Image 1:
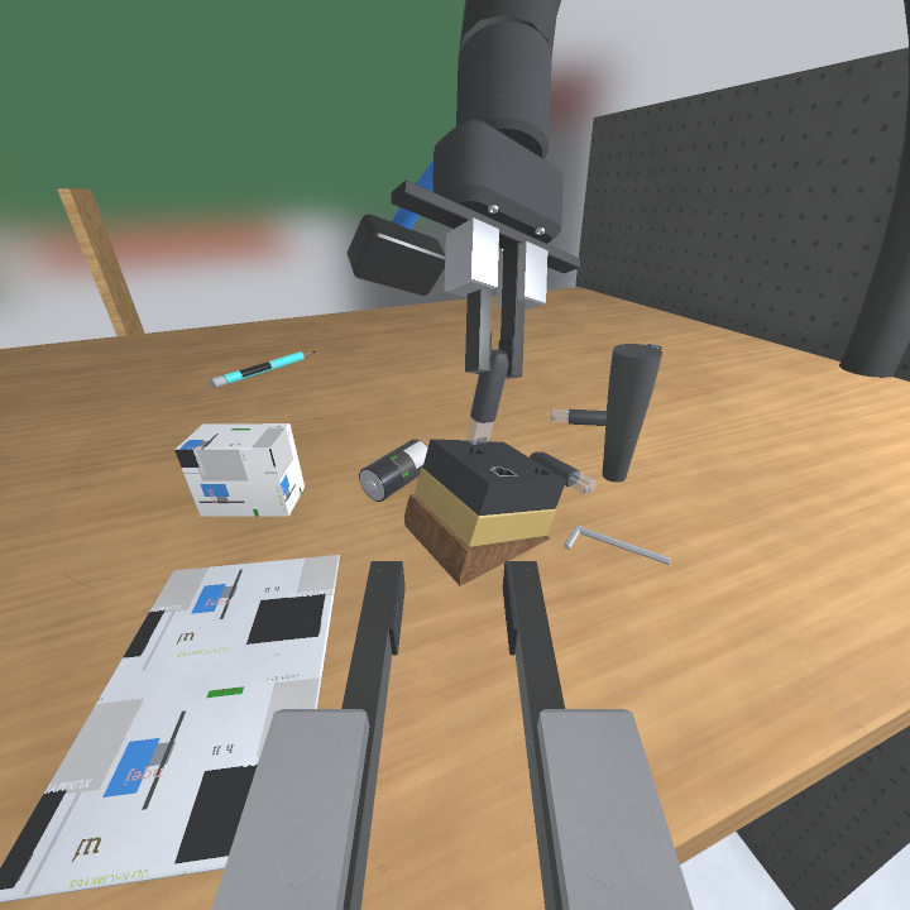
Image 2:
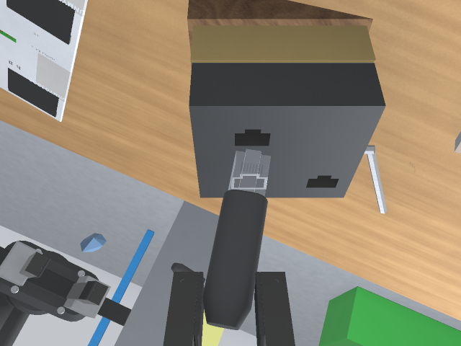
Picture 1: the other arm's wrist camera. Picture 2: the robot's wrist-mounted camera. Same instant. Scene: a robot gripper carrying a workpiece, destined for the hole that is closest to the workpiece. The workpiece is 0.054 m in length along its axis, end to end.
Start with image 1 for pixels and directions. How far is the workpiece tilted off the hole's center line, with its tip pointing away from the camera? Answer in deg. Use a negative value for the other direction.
11
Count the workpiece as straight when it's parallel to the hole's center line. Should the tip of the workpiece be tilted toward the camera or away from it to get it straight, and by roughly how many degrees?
Toward the camera, 11°
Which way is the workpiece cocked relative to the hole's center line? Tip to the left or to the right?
right
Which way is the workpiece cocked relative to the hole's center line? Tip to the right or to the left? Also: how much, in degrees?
4° right
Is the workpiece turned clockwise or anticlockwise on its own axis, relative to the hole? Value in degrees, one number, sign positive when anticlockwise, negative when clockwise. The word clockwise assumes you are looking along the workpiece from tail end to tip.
0
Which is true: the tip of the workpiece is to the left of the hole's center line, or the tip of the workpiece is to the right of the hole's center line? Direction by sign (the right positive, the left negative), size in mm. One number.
0.7
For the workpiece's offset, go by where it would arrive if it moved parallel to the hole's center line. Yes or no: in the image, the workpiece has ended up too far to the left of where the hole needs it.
No
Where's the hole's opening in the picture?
(473, 451)
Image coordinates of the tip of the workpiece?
(477, 441)
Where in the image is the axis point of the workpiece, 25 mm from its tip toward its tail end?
(486, 402)
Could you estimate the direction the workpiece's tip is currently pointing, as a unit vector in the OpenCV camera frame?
[-0.17, 0.85, 0.50]
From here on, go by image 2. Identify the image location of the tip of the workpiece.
(253, 157)
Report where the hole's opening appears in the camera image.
(252, 139)
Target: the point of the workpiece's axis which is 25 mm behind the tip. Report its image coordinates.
(240, 227)
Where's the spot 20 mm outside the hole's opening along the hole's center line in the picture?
(254, 190)
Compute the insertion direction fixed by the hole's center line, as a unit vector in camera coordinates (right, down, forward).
[0.00, -0.84, 0.54]
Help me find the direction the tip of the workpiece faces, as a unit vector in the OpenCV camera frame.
[0.18, -0.88, 0.44]
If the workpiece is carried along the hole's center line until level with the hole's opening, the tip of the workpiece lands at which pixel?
(252, 141)
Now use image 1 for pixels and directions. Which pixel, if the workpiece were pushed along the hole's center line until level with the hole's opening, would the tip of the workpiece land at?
(474, 451)
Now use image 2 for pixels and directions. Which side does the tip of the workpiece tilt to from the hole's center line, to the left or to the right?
right
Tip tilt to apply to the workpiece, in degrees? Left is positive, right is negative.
+11°
